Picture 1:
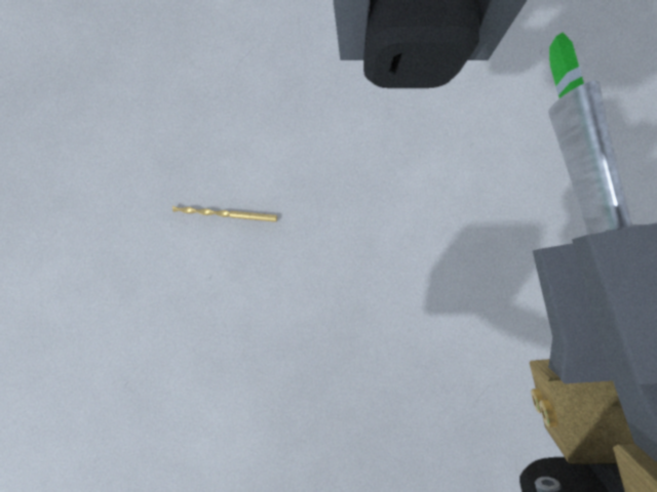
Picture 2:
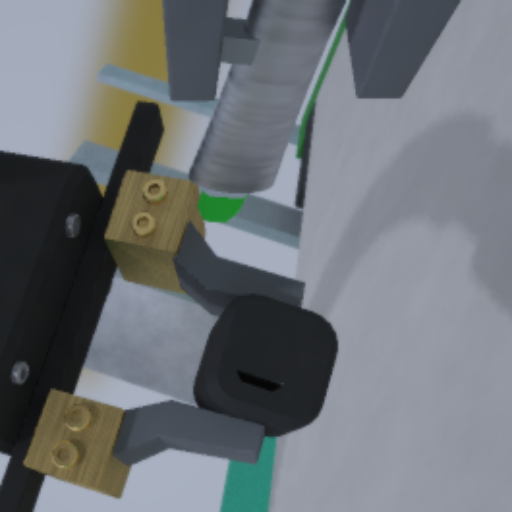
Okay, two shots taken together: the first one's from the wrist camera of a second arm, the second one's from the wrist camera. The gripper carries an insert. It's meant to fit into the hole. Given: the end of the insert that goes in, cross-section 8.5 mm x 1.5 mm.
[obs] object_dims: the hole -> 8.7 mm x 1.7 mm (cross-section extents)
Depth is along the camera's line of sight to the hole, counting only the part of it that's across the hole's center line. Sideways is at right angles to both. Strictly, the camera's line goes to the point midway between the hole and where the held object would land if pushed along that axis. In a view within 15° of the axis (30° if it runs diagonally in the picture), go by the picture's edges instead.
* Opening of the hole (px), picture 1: (395, 64)
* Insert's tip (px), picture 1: (555, 40)
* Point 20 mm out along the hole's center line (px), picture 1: (396, 147)
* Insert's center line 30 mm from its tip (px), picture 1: (599, 199)
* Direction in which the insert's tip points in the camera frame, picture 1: [-0.23, -0.97, 0.05]
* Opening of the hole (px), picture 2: (258, 381)
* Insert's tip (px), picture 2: (215, 220)
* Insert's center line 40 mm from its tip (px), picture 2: (289, 25)
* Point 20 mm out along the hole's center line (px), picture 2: (291, 356)
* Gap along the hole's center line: 5.7 mm
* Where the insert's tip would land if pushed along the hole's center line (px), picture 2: (210, 233)
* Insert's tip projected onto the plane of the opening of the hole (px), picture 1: (554, 10)
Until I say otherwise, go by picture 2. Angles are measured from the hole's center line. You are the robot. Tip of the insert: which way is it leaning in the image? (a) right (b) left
b
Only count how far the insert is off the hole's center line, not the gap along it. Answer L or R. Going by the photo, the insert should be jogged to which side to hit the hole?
R
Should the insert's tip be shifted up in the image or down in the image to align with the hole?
Down
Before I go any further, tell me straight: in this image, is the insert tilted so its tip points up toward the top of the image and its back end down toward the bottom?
No
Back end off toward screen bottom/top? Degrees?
Toward screen top, 12.8°
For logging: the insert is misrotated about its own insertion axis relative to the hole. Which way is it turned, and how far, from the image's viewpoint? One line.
counterclockwise 17.5 degrees
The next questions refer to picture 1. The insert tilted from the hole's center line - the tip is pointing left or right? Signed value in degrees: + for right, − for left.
-12.5
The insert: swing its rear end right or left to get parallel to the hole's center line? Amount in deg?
Left, 12.5°
